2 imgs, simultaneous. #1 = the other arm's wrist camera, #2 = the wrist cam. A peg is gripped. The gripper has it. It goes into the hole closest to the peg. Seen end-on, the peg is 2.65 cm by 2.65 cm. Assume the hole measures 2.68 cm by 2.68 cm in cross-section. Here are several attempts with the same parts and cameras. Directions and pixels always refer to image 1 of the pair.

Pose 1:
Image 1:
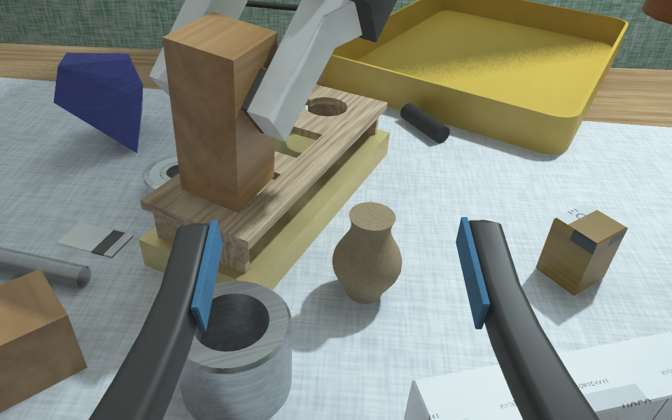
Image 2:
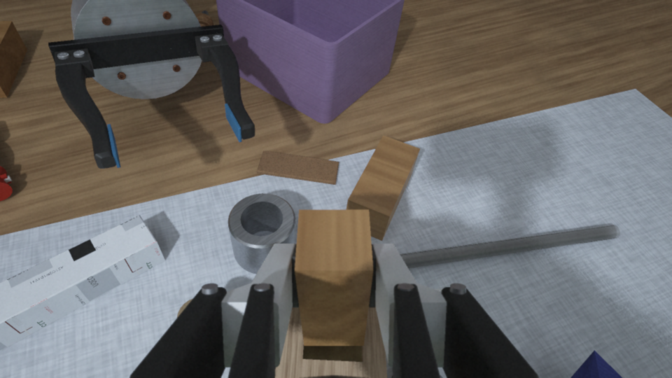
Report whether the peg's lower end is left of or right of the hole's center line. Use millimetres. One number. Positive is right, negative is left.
-3.1

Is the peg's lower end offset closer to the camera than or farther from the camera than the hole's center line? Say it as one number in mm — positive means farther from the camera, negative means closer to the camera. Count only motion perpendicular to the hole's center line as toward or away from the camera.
-4.4

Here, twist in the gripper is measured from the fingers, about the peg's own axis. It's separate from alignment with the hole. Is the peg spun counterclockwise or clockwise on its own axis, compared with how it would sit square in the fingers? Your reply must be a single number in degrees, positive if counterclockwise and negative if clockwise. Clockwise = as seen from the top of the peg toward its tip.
0

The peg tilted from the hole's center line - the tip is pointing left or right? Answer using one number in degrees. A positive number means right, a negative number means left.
-2
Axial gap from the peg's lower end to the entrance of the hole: 2.0 mm

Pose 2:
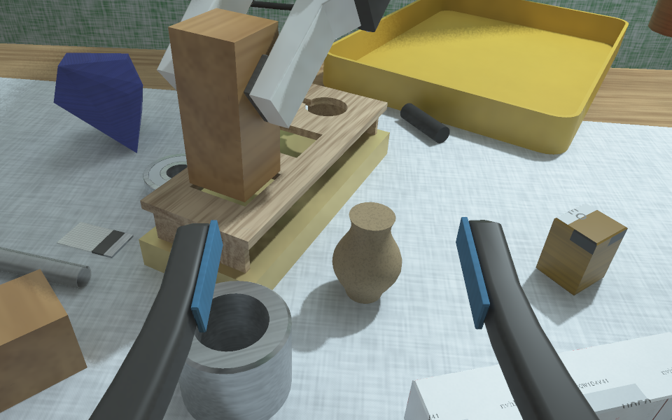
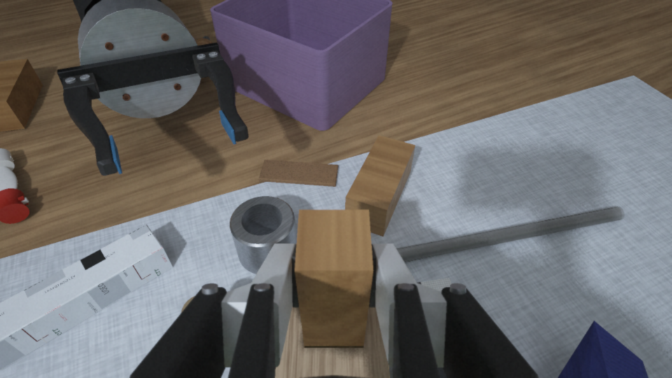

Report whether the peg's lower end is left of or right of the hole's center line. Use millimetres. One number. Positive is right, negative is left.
0.0

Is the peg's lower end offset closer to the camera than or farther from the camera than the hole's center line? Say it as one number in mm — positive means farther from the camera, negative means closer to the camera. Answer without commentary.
0.0

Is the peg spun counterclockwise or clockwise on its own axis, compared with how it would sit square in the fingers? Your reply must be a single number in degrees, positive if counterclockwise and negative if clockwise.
0

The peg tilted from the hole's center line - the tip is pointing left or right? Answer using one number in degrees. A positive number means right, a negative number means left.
0
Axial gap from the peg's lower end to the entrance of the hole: 1.8 mm
